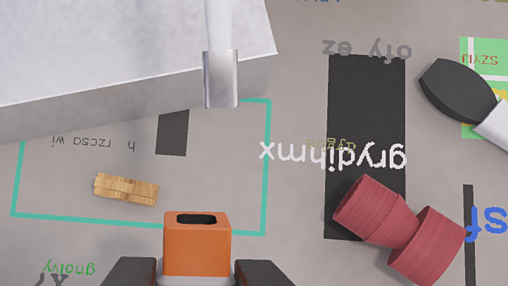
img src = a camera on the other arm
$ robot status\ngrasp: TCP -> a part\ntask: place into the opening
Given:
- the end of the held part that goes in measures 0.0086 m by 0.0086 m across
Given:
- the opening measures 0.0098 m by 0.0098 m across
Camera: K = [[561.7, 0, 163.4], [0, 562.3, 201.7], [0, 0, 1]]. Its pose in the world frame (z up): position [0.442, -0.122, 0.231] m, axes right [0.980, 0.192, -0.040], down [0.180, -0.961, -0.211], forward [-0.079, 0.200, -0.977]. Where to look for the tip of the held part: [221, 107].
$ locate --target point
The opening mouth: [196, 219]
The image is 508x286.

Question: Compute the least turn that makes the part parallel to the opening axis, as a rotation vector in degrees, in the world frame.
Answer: [2, 2, -4]
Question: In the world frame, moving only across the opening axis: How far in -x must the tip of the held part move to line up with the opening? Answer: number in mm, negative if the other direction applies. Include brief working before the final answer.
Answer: Move right ≈ -5.1 mm, along [0.99, 0.14, 0.03]
Move away from the camera ≈ -11.0 mm, along [-0.04, 0.43, -0.90]
x: -5.1 × 0.99 + -11.0 × -0.04 = -4.6 mm
=> +4.6
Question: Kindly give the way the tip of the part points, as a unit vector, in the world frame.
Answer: [0.22, -0.89, -0.40]
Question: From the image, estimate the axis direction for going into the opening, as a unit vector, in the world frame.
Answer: [0.14, -0.89, -0.43]
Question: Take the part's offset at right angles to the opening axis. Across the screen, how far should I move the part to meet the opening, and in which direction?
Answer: 5.1 mm to the left
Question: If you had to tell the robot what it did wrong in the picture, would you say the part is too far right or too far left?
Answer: I'd say it's too far right.
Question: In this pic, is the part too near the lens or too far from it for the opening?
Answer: Too far
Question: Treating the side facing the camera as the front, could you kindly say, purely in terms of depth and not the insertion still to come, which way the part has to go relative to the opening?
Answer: Toward the front
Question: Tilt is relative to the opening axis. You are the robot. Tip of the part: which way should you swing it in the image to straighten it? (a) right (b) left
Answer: b
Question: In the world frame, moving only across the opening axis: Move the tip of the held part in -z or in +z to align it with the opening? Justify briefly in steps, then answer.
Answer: Move right ≈ -5.1 mm, along [0.99, 0.14, 0.03]
Move away from the camera ≈ -11.0 mm, along [-0.04, 0.43, -0.90]
z: -5.1 × 0.03 + -11.0 × -0.9 = 9.7 mm
=> +z
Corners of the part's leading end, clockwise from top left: [204, 108], [235, 106], [238, 107], [205, 109]
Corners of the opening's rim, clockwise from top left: [176, 213], [215, 214], [218, 224], [176, 223]
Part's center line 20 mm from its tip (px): [218, 25]
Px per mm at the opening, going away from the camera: 1.0
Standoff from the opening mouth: 26.4 mm
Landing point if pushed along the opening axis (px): [217, 209]
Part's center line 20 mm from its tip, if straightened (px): [224, 25]
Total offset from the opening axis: 12.1 mm
